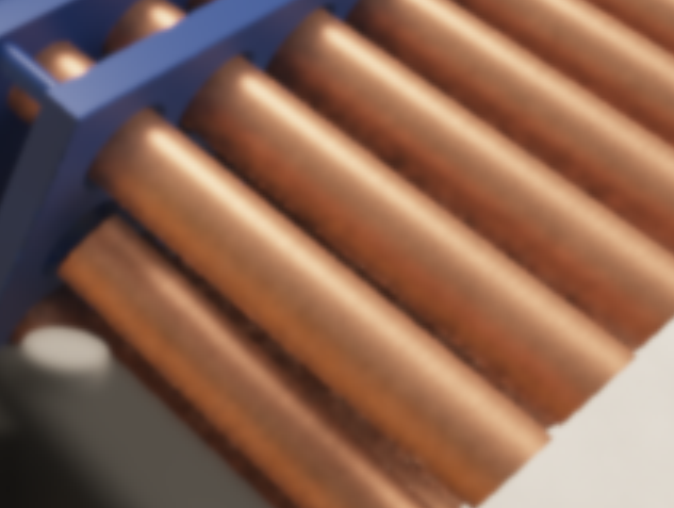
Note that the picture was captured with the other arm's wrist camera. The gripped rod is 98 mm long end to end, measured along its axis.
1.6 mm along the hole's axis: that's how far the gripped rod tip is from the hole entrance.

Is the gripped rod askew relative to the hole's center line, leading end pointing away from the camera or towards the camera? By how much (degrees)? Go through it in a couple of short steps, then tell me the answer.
If it were straight, the gripped rod would be seen about 74° from end-on
It's seen about 85° from end-on
Its rear end leans 85 - 74 = 11° away from the camera, so its leading end points towards the camera
So: 11° towards
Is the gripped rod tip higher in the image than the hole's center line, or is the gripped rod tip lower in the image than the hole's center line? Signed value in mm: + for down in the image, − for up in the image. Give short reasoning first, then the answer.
Leading end at [86, 244], hole at [80, 238]
Gap along the axis ≈ 1.6 mm
Pushed straight in, it lands at [80, 238]
Its miss has a component of 0.2 px up in the image
Scale that way ≈ 5.25 px/mm
Offset = 0.2 / 5.25 = 0.0 mm
So: 0.0
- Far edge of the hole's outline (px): [89, 246]
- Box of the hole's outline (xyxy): [48, 206, 111, 270]
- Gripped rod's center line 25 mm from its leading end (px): [186, 339]
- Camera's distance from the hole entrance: 25.8 cm
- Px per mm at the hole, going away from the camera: 1.5
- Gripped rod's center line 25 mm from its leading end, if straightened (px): [187, 335]
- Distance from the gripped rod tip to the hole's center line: 0.1 mm
